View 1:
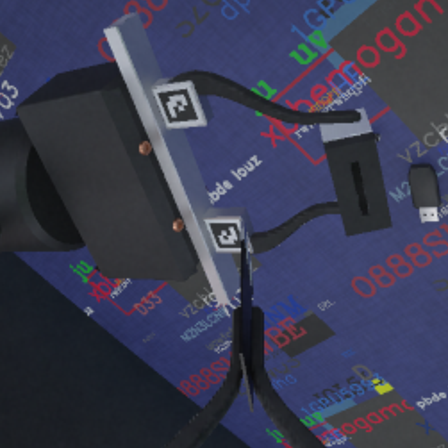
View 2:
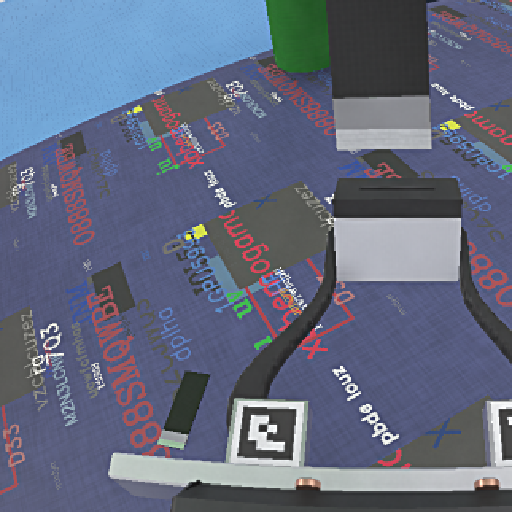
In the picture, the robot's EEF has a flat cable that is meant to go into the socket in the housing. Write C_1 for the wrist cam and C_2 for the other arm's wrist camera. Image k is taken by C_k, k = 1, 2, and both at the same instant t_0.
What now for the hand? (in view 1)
Tilt the flat cable's tail end 3° away from the camera, pivoting on its tip. Roll it 8° counterclockwise, as seen from its tail end. Move the flat cable 34.8 mm right and 2.1 mm towards the camera. Then slide it straight in.

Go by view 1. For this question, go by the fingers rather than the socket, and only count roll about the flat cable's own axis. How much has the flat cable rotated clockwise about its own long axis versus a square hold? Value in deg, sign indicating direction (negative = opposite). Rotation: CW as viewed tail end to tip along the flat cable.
-8

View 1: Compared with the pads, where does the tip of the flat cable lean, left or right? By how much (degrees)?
Left, 1°
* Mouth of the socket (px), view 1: [360, 189]
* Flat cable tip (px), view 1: [246, 248]
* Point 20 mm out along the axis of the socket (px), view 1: [369, 226]
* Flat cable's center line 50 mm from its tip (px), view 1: [246, 369]
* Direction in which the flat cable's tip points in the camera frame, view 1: [0.00, -0.67, 0.75]
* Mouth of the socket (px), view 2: [397, 188]
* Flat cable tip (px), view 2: [383, 148]
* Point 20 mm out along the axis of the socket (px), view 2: [397, 112]
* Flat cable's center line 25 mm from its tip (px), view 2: [376, 15]
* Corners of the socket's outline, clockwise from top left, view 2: [360, 186], [434, 186], [435, 189], [359, 189]
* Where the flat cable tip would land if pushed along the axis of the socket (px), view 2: [384, 249]
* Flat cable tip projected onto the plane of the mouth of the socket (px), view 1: [247, 208]
